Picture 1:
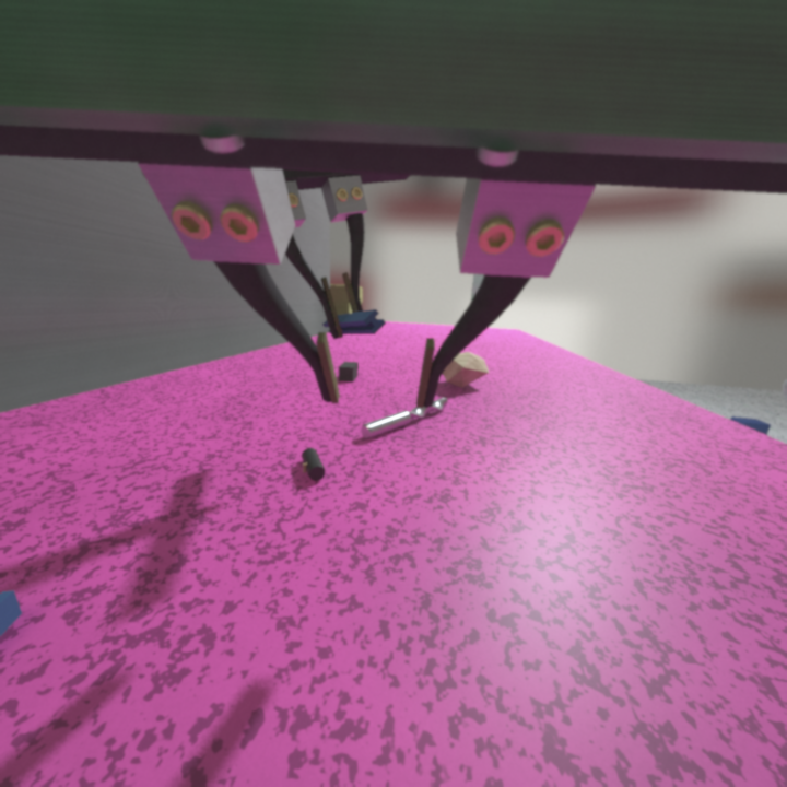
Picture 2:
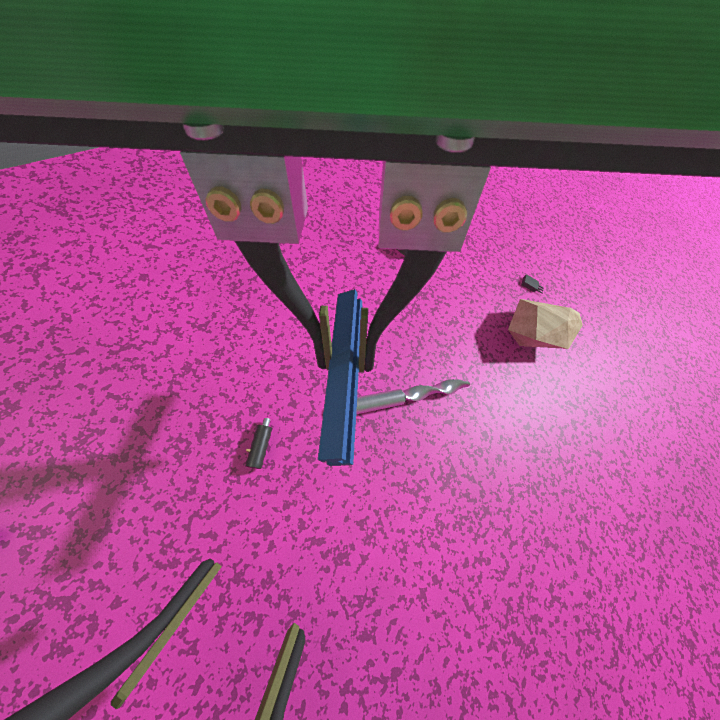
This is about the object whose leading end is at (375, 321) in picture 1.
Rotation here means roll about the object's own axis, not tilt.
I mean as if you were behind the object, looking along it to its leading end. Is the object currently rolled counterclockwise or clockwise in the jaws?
clockwise

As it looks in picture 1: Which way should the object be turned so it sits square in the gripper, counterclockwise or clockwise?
clockwise

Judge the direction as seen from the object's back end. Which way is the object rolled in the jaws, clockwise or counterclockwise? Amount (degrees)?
clockwise, 25 degrees

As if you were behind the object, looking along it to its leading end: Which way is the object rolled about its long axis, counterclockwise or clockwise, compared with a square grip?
clockwise
